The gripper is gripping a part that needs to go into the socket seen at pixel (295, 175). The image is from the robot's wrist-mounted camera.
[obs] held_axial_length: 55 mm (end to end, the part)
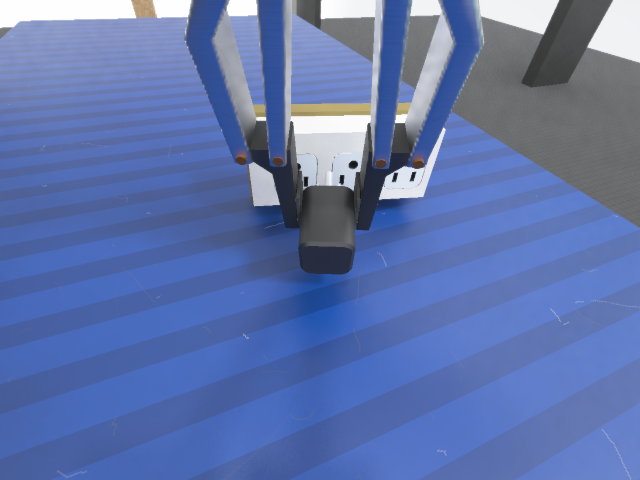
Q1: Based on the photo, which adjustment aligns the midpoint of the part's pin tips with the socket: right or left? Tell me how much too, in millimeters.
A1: 19 mm left
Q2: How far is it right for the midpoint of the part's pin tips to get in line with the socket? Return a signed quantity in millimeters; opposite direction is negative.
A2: -19
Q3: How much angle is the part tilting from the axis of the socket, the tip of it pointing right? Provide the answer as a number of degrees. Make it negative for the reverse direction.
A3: 12
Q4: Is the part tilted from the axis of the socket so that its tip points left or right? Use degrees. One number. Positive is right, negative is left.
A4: 12
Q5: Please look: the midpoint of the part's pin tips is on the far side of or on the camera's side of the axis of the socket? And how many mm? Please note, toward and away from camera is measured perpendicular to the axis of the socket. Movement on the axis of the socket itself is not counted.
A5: 1 mm to the camera's side
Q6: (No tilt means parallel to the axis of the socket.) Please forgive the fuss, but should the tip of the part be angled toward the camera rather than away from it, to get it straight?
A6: No
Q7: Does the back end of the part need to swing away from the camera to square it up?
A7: No
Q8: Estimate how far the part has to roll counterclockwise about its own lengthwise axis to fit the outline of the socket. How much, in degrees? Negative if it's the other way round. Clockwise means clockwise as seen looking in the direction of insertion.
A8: -4
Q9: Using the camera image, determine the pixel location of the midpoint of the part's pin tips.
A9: (328, 180)
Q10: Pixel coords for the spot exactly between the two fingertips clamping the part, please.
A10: (327, 215)
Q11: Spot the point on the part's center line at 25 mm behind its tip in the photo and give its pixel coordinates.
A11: (327, 214)
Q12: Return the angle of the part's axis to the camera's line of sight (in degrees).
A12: 47
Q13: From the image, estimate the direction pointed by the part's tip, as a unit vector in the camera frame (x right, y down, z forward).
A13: [0.04, -0.85, 0.53]
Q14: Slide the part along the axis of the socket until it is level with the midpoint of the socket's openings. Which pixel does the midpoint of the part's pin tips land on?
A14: (324, 167)
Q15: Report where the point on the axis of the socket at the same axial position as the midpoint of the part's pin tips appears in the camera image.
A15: (298, 188)
